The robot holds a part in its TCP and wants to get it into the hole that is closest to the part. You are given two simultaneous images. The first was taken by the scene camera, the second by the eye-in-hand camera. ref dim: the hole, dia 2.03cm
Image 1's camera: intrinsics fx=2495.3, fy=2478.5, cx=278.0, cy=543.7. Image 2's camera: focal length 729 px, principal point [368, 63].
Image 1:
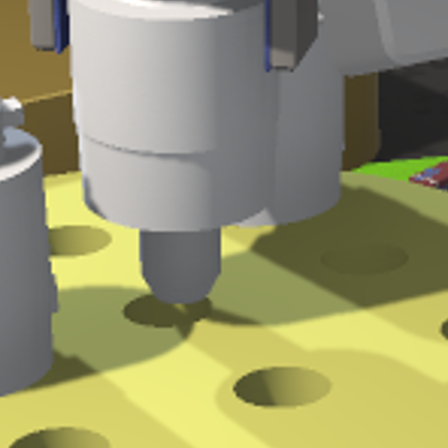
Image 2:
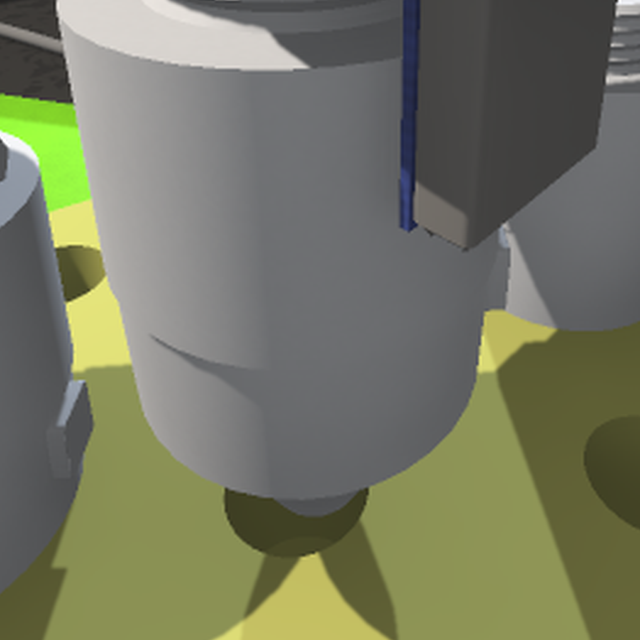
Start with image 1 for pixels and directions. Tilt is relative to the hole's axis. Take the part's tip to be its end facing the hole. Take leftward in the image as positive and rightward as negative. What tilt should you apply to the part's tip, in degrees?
-1.7°
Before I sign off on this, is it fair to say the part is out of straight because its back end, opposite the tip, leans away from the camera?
No
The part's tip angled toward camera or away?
away
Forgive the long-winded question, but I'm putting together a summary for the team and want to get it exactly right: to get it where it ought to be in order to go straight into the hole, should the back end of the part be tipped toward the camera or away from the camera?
Away
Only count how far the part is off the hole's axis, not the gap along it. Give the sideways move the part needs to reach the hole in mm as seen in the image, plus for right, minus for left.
-3.0 mm
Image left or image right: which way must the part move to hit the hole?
Image left
